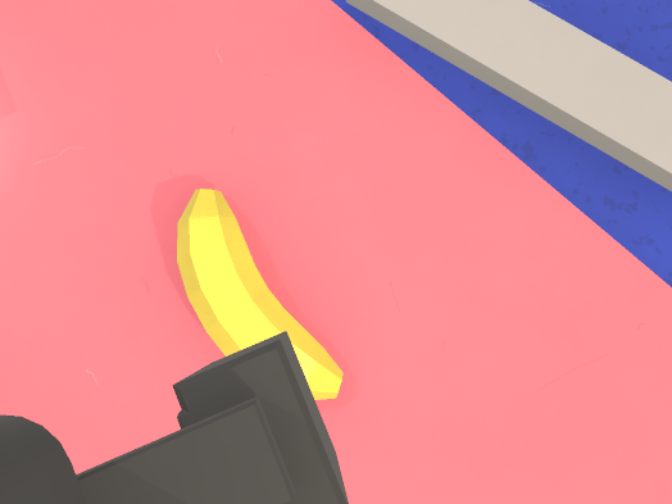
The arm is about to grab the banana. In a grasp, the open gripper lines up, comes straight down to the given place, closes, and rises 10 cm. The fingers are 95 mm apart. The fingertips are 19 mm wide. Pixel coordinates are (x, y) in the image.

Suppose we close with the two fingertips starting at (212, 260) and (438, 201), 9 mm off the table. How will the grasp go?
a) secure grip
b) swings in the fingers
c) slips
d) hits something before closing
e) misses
d
